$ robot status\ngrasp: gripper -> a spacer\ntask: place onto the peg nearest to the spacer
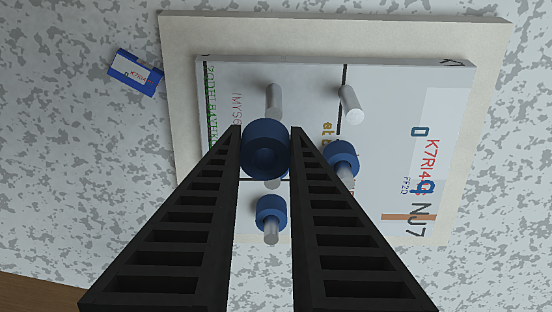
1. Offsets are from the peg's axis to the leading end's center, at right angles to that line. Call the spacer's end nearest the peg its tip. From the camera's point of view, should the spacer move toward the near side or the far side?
Toward the far side.
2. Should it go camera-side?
No.
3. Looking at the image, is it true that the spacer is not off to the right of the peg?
Yes
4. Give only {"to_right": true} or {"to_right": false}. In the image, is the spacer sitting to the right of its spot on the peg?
{"to_right": false}
